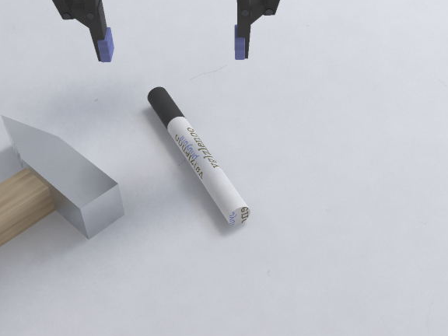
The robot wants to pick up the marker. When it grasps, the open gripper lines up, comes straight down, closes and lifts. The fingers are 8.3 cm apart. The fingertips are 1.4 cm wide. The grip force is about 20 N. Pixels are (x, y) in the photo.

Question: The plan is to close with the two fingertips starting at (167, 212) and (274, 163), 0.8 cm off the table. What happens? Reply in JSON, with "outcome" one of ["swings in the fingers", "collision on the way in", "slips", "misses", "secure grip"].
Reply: {"outcome": "secure grip"}
